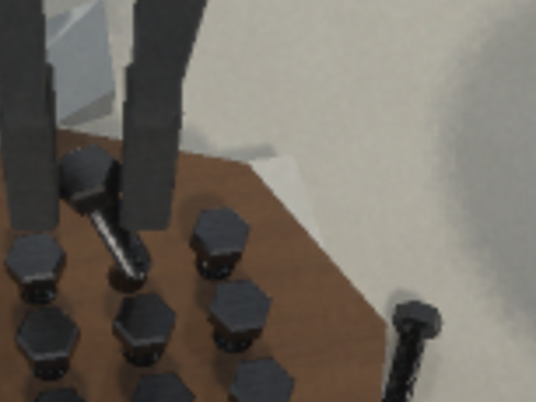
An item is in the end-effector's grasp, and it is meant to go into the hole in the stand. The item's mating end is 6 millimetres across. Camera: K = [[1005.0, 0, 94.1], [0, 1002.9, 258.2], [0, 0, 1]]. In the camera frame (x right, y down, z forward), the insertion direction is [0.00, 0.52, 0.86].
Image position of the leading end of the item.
(136, 265)
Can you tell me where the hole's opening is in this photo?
(127, 276)
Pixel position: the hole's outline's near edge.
(125, 293)
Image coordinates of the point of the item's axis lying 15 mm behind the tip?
(110, 218)
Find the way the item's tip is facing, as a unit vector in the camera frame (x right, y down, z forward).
[0.31, 0.51, 0.80]
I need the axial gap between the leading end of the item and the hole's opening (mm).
9
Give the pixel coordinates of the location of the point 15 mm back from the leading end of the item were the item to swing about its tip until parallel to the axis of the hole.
(139, 217)
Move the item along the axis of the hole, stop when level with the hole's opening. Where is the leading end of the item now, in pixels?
(134, 291)
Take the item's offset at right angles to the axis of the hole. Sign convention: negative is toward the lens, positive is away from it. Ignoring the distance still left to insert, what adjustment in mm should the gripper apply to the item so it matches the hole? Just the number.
3
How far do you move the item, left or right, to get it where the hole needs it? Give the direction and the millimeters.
2 mm left
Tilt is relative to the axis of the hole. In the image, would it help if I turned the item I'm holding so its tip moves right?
No
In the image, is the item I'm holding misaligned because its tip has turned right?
Yes
